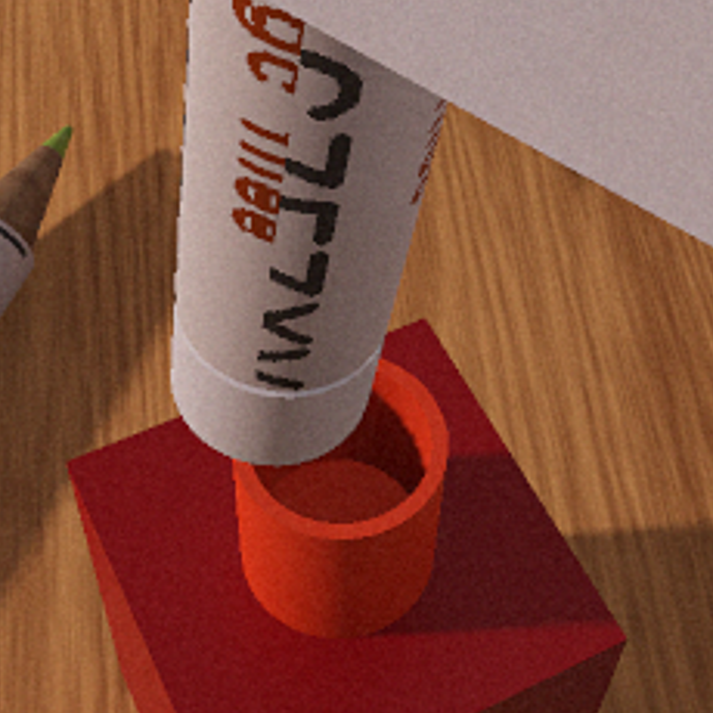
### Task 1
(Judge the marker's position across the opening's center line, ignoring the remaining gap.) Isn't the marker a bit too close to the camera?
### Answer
Yes

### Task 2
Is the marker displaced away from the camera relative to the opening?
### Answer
No

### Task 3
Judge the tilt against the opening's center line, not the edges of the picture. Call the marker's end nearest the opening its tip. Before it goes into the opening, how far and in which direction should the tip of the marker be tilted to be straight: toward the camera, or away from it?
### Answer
3° toward the camera

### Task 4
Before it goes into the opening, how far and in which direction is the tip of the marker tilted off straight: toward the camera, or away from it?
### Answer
3° away from the camera

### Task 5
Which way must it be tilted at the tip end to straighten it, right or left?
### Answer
right

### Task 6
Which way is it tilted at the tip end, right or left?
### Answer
left

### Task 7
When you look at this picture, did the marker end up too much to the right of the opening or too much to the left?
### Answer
left

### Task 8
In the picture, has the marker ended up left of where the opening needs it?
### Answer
Yes
